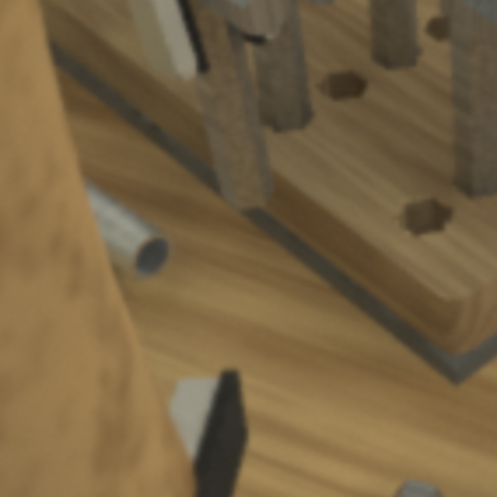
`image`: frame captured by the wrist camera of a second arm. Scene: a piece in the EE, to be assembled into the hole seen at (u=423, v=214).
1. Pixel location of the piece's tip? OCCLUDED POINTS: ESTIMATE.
[249, 195]
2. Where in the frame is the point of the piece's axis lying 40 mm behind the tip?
[208, 16]
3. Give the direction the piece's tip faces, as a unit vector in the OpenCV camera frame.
[0.01, 0.69, 0.72]
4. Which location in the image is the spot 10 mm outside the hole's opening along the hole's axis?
[421, 172]
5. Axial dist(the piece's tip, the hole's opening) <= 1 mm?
yes
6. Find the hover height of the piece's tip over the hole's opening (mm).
0.3 mm
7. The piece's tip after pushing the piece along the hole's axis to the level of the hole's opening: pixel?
[249, 196]
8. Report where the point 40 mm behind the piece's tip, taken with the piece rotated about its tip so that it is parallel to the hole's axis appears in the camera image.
[218, 11]
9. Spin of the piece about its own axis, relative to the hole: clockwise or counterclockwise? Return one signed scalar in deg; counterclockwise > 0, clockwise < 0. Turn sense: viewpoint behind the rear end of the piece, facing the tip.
1
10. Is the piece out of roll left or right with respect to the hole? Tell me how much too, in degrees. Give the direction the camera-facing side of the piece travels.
right, 1 deg
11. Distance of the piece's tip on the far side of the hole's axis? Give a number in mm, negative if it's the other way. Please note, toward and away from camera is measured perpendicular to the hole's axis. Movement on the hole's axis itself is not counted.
9.8
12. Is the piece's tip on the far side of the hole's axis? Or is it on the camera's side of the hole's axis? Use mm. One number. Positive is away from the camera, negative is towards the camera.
9.8
